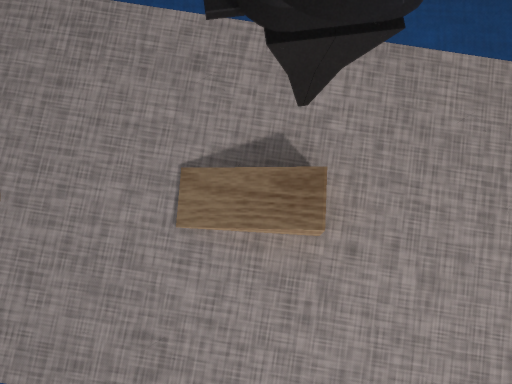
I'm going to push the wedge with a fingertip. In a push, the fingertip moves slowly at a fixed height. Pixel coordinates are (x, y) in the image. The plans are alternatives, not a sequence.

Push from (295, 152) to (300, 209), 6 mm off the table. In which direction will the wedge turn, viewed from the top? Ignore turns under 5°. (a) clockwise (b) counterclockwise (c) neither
a

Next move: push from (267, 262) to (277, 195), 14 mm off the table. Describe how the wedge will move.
It slides, and turns counterclockwise by about 20° (seen from above).

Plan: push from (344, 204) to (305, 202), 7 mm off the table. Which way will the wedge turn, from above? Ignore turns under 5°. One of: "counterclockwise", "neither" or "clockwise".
neither
